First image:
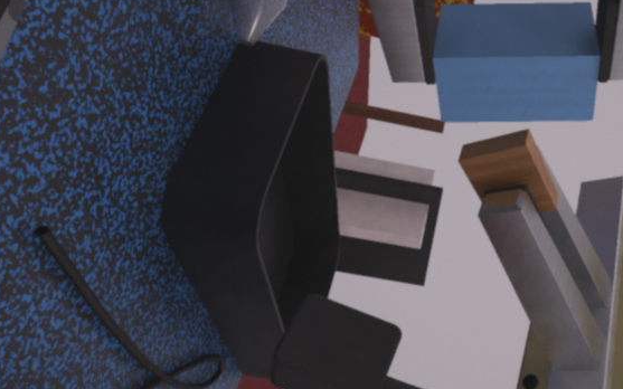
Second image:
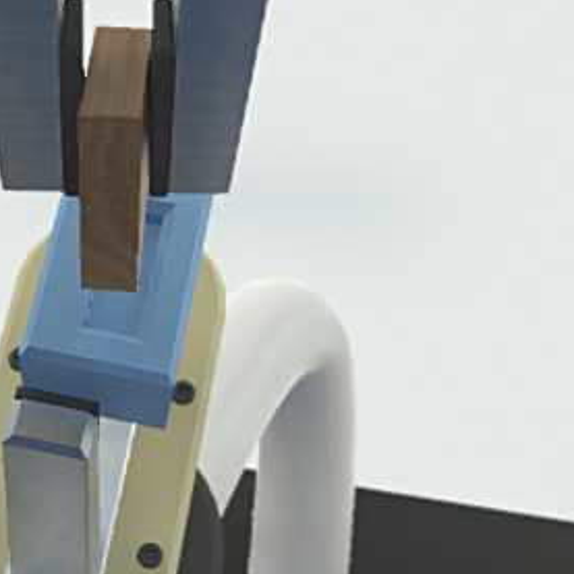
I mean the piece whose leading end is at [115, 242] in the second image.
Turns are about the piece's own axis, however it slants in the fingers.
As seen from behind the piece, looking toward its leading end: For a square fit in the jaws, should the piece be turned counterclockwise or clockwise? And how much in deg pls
4.3 degrees counterclockwise
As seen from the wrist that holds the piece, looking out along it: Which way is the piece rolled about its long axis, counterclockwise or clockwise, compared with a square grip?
clockwise
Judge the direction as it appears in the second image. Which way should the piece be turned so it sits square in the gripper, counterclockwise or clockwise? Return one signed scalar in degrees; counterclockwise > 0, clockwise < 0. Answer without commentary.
+4.3
